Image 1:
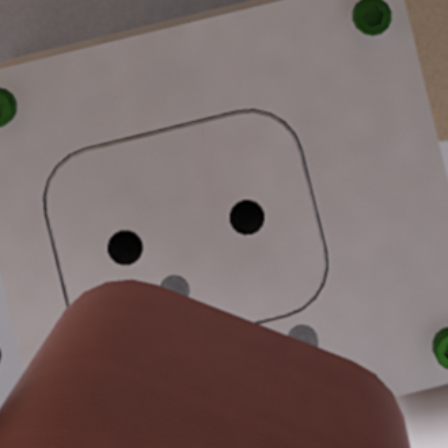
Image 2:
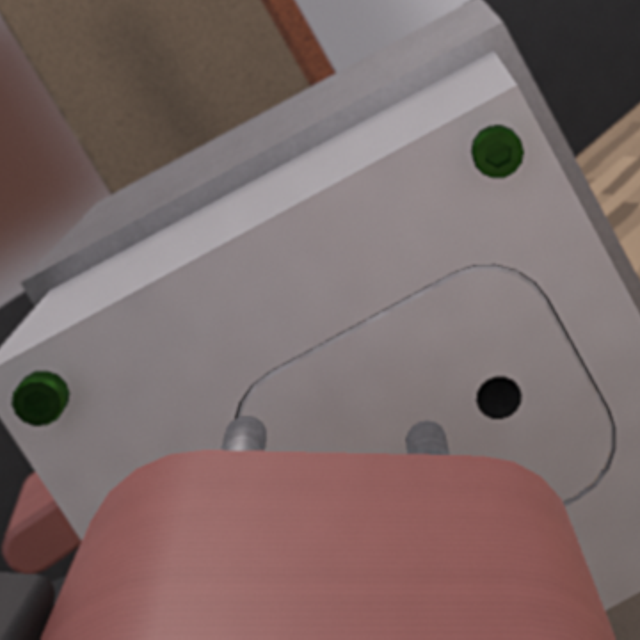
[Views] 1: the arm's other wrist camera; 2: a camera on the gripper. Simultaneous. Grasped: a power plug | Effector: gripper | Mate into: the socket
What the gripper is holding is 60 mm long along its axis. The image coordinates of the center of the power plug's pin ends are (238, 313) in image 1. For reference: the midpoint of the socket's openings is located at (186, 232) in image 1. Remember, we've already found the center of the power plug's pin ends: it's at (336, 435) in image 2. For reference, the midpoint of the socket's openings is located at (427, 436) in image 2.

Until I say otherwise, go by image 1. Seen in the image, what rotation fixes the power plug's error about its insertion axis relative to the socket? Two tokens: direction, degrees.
anticlockwise 34
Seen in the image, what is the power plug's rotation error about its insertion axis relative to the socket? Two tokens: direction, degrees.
clockwise 34
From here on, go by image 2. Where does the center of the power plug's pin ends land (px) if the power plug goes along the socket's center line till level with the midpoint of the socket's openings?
(341, 393)
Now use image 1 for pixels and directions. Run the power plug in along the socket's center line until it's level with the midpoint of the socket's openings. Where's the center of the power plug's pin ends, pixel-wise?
(240, 285)
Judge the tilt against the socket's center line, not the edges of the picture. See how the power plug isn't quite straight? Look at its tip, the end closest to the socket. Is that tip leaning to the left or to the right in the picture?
Right
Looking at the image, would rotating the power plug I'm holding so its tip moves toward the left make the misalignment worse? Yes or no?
No
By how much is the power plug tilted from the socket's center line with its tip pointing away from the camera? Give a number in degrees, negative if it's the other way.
-1
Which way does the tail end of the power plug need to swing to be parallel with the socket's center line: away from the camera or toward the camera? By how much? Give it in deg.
toward, 1 deg
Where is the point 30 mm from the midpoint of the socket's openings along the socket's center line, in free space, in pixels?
(155, 344)
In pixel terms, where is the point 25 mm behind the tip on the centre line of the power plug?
(216, 443)
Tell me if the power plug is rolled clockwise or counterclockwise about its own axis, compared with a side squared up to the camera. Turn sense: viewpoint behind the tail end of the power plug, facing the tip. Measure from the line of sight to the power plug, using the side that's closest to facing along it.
clockwise
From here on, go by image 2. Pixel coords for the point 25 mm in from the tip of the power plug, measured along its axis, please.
(335, 617)
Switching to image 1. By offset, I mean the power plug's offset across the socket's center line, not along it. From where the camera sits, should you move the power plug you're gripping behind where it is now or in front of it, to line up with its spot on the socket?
In front
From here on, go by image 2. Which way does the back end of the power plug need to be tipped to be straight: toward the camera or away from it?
The back end needs to be tipped away from the camera.
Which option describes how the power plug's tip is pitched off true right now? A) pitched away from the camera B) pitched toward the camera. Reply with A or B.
A
